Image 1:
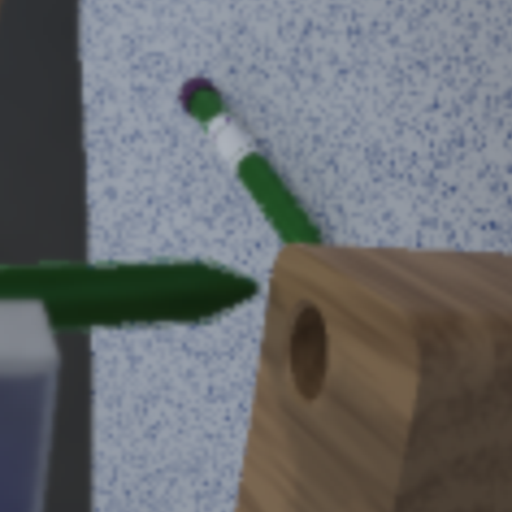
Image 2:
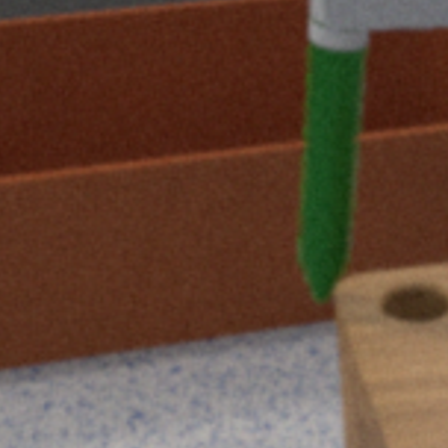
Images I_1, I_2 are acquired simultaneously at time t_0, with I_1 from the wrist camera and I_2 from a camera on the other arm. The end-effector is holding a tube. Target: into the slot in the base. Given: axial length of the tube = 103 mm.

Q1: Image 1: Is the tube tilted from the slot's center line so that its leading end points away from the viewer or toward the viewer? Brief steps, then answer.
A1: If it were straight, the tube would be seen about 67° from end-on
It's seen about 61° from end-on
Its rear end leans 67 - 61 = 6° toward the viewer, so its leading end points away from the viewer
Answer: Away
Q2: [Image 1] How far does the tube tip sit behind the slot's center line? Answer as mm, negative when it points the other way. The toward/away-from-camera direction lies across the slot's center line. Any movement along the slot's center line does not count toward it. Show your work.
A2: Image 1: leading end at (258, 288), slot at (304, 353)
Image 2: leading end at (321, 300), slot at (417, 302)
Let g be the gap along the axis, d the offset away from image 1's camera, and s the offset downward in image 1
s ≈ -9.0 mm
In image 1 it looks 6.9 mm out along the axis: 0.9 g + 0.43 d + 0.01 s = 6.9
In image 2 it looks -18.0 mm across the axis (right is positive): -0.88 d + 0.47 s = -18.0
Solving: g = 0.3 mm, d = 15.6 mm
Answer: 15.6
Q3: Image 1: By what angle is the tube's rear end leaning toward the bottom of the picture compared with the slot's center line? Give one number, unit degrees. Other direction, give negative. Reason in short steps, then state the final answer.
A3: Leading end at (258, 288)
30 mm back along its center line: (71, 297)
If it were straight, that would be at (65, 283)
The difference has a component of 13.8 px toward the bottom of the picture
At about 7.1 px/mm, that's 13.8 / 7.1 = 1.9 mm
Its rear end leans asin(1.9 / 30) = 4° that way, so its leading end points toward the top of the picture
Answer: 4
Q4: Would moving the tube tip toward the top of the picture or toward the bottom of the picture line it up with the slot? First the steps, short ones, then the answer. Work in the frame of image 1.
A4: Leading end at (258, 288), slot at (304, 353)
Gap along the axis ≈ 0.3 mm
Pushed straight in, it lands at (260, 288)
Its miss has a component of 63.7 px toward the top of the picture
Scale that way ≈ 7.04 px/mm
Offset = 63.7 / 7.04 = 9.0 mm
Answer: Down
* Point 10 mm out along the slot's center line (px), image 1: (237, 352)
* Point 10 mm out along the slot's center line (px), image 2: (416, 254)
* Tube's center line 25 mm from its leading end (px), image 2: (329, 179)
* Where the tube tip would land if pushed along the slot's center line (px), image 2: (321, 302)
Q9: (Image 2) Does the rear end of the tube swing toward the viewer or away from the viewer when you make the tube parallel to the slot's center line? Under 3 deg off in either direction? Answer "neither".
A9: neither
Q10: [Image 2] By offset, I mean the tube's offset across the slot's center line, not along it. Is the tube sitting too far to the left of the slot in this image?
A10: Yes
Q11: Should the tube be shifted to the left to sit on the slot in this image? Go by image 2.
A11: No
